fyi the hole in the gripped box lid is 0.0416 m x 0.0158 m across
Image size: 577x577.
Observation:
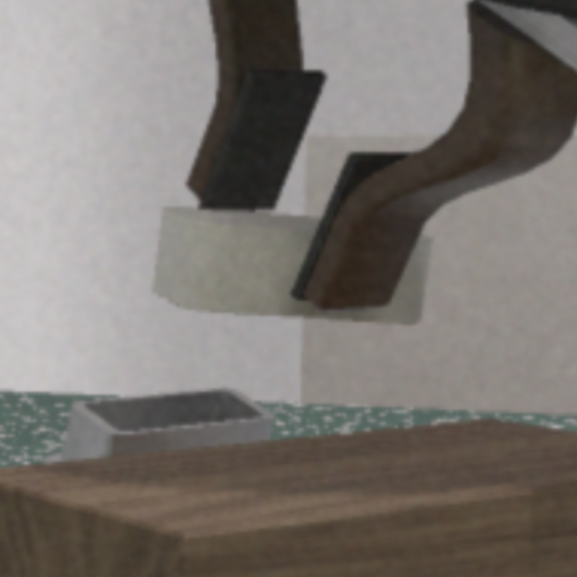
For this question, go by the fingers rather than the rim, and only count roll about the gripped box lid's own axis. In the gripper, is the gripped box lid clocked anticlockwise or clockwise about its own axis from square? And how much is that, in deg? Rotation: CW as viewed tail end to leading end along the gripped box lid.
22° clockwise

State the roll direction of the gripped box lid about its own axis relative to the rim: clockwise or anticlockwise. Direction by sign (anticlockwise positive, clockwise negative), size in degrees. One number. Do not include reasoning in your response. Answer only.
-21

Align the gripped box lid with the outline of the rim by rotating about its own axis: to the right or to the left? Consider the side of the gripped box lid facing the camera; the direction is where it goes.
Right

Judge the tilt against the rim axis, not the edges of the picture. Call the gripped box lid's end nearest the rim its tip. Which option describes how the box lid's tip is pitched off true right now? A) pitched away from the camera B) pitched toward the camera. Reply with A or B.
B

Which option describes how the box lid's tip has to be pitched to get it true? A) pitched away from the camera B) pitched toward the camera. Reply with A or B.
A

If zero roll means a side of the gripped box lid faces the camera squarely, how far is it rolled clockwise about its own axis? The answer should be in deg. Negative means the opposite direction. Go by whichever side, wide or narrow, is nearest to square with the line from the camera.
-23

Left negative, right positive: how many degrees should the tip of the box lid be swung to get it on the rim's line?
-6°

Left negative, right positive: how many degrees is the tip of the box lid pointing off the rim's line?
6°

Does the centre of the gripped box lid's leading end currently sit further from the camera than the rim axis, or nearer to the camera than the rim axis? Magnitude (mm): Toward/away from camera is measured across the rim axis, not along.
11 mm nearer
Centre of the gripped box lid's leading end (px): (286, 307)
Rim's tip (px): (175, 410)
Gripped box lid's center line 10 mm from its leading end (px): (294, 250)
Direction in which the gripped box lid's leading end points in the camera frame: [-0.11, 0.96, 0.26]
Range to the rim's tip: 38.1 cm
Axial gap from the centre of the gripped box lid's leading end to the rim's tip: 28 mm
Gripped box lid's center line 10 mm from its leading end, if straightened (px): (300, 253)
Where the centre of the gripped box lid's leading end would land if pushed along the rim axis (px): (249, 452)
